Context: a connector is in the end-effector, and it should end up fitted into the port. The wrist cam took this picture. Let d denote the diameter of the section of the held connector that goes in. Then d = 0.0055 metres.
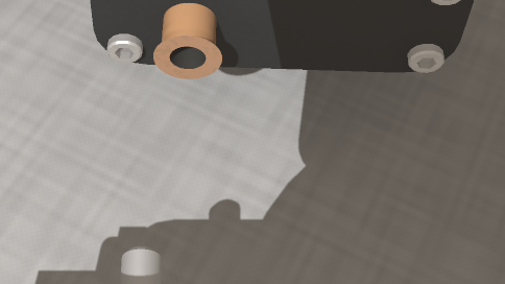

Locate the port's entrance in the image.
(187, 57)
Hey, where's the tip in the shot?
(141, 252)
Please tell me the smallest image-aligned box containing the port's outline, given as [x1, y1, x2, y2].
[169, 46, 205, 69]
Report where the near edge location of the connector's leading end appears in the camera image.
(142, 246)
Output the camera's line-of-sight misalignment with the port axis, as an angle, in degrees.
51 deg
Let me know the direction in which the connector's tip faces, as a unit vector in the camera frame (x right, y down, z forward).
[-0.01, -0.75, 0.66]
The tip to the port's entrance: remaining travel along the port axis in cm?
3.80 cm
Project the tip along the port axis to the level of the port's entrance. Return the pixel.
(159, 43)
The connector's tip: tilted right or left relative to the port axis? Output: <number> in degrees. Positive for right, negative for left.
-2
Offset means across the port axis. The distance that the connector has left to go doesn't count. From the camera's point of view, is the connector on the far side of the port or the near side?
The near side
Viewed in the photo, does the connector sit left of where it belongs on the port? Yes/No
Yes
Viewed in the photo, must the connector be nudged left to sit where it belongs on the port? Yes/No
No
